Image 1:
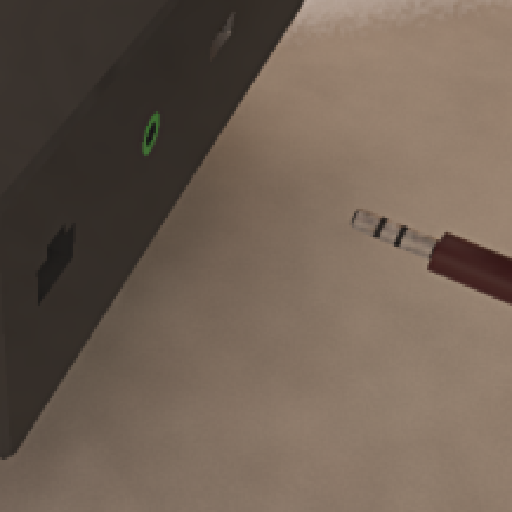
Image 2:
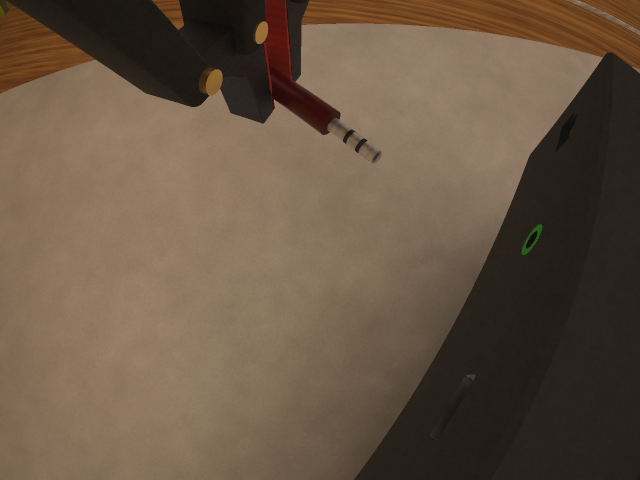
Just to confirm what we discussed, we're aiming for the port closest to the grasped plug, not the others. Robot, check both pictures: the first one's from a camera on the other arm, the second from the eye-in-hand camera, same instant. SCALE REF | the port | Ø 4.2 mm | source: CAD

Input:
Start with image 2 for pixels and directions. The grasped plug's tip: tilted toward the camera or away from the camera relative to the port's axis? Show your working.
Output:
If it were straight, the grasped plug would be seen about 101° from end-on
It's seen about 105° from end-on
Its back end leans 105 - 101 = 4° away from the camera, so its tip points toward the camera
Answer: Toward
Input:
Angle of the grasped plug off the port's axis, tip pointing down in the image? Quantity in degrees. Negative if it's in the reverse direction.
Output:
8
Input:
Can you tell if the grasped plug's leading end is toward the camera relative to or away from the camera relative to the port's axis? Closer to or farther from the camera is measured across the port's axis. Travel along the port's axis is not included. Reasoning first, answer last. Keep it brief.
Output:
Image 2: tip at (378, 158), port at (531, 239)
Image 1: tip at (354, 217), port at (150, 134)
Let g be the gap along the axis, d the offset away from image 2's camera, and s the offset downward in image 2
s ≈ 2.7 mm
In image 2 it looks 35.8 mm out along the axis: 0.96 g + 0.29 d - 0.01 s = 35.8
In image 1 it looks 3.5 mm across the axis (down is positive): 1.0 d - 0.02 s = 3.5
Solving: g = 36.2 mm, d = 3.6 mm
Answer: Away
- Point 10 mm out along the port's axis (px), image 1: (206, 150)
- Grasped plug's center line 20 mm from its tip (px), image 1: (473, 266)
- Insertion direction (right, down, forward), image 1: [-0.90, -0.33, 0.27]
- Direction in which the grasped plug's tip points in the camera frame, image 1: [-0.82, -0.43, 0.37]
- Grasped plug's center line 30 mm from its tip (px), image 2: (282, 89)
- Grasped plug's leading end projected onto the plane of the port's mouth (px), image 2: (521, 248)
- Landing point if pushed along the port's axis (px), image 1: (149, 155)
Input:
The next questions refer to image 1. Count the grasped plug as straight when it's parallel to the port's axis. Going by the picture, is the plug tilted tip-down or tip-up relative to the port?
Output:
tip-up
